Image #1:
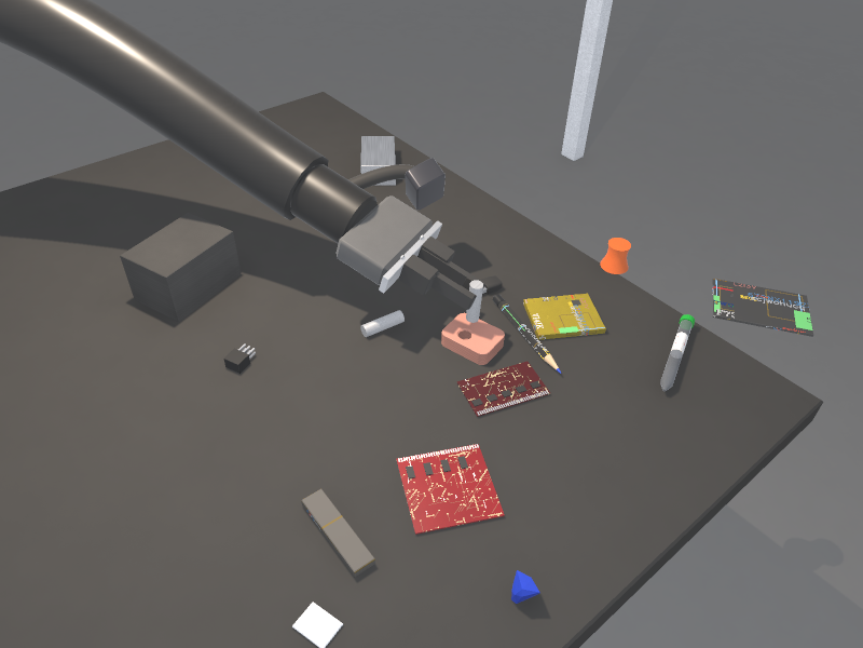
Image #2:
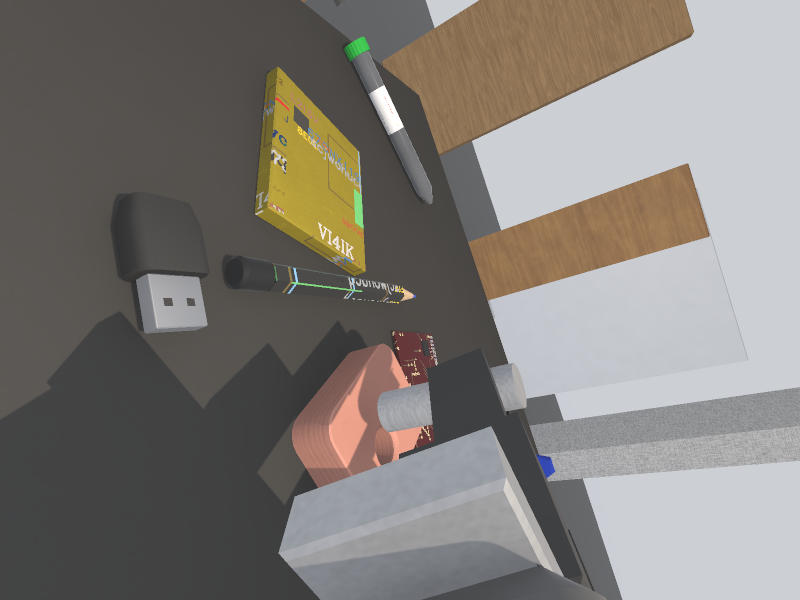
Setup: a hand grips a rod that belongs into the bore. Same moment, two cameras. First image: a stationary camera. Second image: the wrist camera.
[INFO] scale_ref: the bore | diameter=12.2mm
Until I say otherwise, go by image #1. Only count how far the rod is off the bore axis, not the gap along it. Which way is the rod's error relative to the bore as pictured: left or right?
Right

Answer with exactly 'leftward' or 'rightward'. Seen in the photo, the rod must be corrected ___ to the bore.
leftward

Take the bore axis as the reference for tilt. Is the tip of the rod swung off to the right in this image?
No.

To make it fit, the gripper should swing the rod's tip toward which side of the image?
Right

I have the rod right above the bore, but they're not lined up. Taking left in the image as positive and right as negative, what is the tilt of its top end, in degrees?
-2°

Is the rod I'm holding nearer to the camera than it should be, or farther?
It's farther than it should be.

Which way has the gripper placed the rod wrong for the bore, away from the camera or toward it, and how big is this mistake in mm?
Away from the camera, 13 mm.

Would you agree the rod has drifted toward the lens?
No
